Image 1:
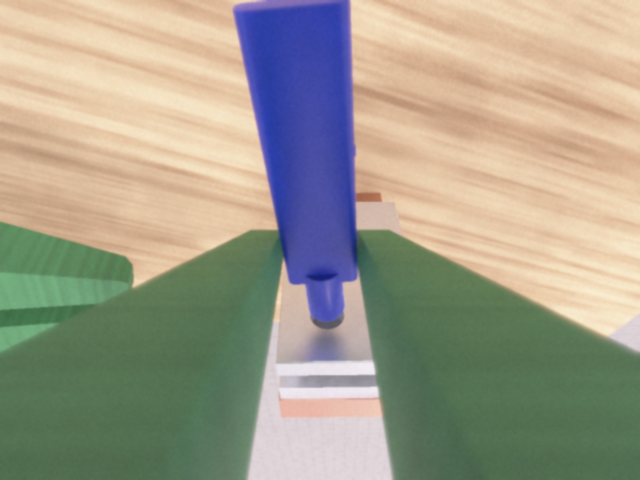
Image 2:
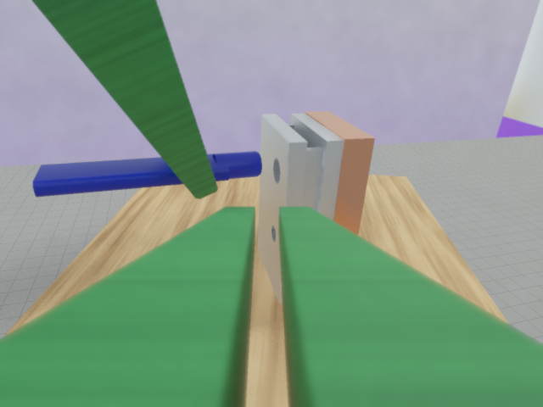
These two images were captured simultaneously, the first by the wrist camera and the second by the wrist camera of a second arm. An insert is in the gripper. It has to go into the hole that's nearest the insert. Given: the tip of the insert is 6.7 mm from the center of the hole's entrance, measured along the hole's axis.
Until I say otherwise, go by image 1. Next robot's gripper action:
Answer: Swing the insert's tail end 4.7 deg right, pivoting on its tip. Move the insert 3.1 mm away from the camera. Then slide it straight in.
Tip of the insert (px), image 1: (326, 308)
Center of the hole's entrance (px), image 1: (327, 314)
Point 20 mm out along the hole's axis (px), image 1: (328, 261)
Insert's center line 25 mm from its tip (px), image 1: (318, 233)
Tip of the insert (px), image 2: (258, 163)
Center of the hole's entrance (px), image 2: (276, 170)
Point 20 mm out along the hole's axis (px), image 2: (220, 174)
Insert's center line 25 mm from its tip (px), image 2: (185, 169)
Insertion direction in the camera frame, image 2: [0.97, -0.08, 0.23]
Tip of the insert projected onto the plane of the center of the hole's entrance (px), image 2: (277, 162)
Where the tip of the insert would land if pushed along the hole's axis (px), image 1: (326, 324)

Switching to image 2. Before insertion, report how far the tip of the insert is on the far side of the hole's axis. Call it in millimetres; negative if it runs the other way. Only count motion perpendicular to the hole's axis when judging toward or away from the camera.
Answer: -1.3

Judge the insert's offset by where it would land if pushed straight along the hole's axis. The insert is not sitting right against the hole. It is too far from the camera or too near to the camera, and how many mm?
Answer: Too near to the camera, by 1.3 mm.

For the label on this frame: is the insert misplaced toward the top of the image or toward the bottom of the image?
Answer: Top

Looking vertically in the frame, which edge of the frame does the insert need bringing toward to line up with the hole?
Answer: The bottom edge
